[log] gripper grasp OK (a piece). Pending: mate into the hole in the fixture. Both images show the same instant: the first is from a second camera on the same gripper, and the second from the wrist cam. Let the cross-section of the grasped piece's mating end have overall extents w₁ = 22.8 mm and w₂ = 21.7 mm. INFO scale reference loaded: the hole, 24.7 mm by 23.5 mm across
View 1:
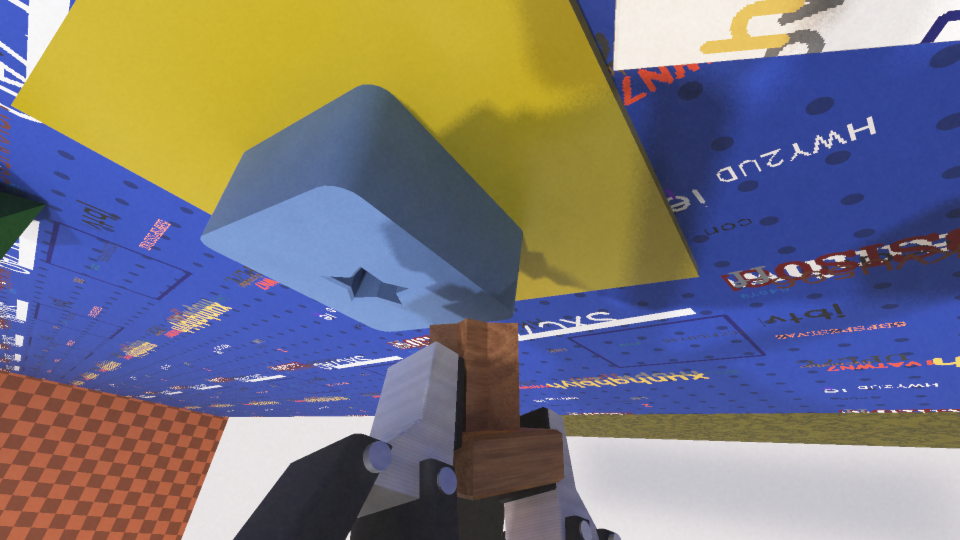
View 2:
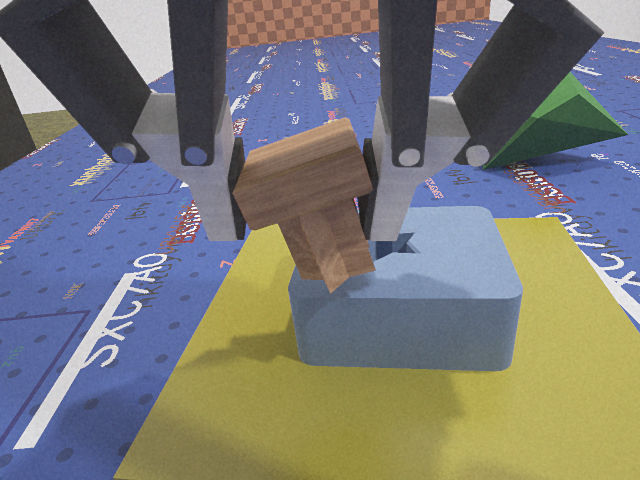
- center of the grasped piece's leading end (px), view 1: [475, 326]
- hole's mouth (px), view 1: [371, 289]
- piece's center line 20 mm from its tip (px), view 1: [475, 405]
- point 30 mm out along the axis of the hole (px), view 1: [341, 393]
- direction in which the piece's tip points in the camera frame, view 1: [0.00, -0.96, 0.28]
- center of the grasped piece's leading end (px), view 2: [340, 267]
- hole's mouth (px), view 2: [385, 241]
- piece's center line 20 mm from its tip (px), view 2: [318, 208]
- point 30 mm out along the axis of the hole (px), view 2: [383, 160]
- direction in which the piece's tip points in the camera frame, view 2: [0.33, 0.83, 0.45]
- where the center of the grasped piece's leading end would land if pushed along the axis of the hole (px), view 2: [343, 292]
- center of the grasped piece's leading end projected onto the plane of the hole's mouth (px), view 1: [480, 294]
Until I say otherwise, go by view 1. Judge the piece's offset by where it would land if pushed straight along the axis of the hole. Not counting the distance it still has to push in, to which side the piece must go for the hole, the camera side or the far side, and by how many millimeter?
To the far side, 13.2 mm.
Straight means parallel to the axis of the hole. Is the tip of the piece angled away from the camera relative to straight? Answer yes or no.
no
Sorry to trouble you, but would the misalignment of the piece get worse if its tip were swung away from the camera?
No
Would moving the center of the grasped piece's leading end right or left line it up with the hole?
left
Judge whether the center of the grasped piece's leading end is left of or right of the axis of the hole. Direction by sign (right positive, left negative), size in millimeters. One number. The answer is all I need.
30.2
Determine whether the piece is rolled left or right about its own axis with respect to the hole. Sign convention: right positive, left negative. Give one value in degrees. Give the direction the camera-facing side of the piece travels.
-10
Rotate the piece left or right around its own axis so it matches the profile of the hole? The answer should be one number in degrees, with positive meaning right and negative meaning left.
10
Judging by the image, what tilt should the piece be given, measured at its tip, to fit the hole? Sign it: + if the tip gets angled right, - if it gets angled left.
10°
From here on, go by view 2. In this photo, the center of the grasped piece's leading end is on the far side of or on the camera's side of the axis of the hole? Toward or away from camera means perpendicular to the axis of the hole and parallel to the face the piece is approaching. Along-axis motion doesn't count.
camera's side
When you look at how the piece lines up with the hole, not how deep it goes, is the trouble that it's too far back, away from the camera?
No
